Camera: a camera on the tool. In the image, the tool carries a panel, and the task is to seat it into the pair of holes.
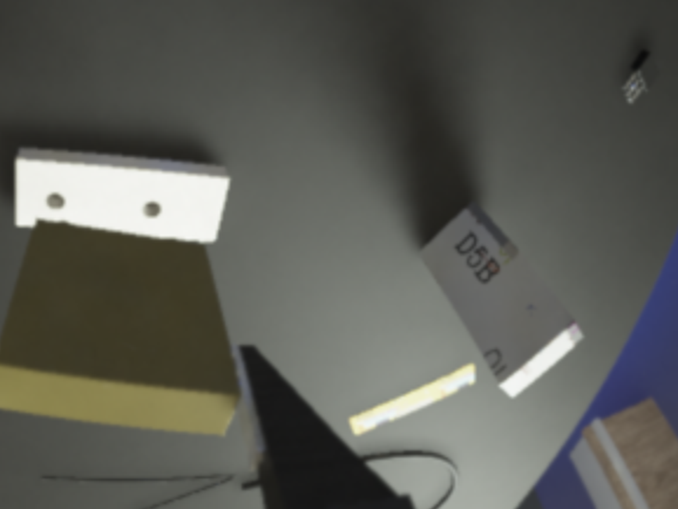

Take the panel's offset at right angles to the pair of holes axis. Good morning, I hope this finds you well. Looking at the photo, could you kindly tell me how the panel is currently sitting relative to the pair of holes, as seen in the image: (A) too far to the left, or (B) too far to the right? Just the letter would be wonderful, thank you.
B
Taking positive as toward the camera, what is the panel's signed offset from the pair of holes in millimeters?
+3.6 mm
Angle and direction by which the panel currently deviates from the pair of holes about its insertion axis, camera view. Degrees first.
4.0° clockwise
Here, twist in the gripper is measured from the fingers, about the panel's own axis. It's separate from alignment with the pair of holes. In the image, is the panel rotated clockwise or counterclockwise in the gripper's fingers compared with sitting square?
clockwise
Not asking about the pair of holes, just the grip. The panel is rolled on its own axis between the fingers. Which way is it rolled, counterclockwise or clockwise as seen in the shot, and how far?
Clockwise, 9.7°
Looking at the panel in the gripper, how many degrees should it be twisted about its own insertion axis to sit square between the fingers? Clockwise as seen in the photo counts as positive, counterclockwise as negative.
-9.7°
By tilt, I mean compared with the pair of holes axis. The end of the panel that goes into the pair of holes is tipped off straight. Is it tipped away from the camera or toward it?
away
